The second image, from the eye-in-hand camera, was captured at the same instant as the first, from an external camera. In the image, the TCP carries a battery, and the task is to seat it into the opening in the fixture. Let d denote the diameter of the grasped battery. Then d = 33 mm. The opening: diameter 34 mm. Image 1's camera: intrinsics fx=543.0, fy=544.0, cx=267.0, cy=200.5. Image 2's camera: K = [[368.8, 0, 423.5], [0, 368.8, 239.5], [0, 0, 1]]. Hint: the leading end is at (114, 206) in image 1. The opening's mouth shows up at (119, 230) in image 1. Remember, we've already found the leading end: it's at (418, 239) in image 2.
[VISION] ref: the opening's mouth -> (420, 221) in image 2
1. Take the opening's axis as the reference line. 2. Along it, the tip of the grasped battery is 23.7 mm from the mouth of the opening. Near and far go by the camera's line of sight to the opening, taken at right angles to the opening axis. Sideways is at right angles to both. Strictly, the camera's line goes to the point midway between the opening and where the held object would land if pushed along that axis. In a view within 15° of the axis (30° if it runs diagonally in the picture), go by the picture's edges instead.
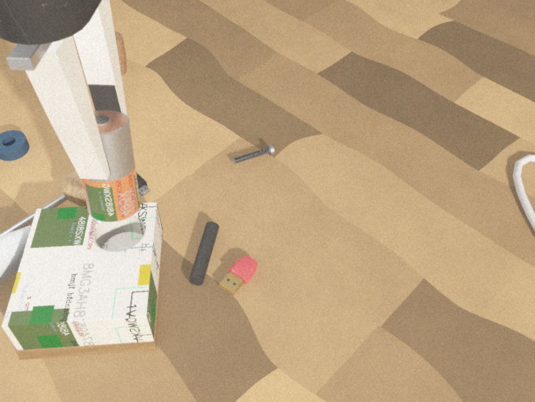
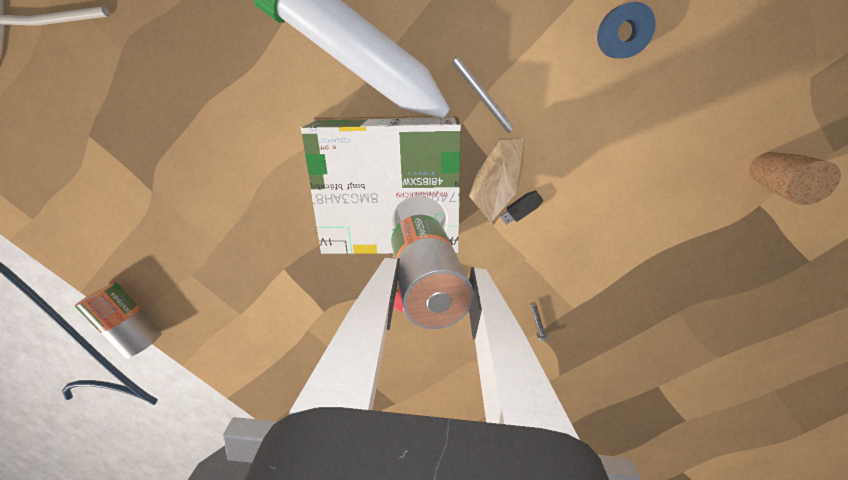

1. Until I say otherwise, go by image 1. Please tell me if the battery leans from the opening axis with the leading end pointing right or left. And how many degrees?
Left, 6 degrees
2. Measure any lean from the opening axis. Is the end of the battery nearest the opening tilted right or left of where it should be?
left
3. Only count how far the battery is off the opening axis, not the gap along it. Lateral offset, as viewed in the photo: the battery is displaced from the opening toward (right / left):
Right
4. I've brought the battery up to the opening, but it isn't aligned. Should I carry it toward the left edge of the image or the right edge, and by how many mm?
The left edge, 1.5 mm
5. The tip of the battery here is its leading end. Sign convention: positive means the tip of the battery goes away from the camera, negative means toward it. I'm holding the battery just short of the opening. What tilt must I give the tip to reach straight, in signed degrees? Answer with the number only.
10
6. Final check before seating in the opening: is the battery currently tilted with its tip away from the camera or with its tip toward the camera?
It is tilted with its tip 10° toward the camera.
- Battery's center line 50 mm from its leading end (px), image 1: (102, 138)
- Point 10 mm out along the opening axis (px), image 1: (116, 220)
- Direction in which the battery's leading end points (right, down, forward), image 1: [-0.02, 0.82, 0.57]
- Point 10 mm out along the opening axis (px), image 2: (419, 227)
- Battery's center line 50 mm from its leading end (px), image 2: (434, 287)
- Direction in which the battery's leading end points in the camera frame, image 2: [-0.16, -0.46, 0.87]
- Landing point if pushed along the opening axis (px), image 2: (419, 223)
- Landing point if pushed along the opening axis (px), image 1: (121, 230)
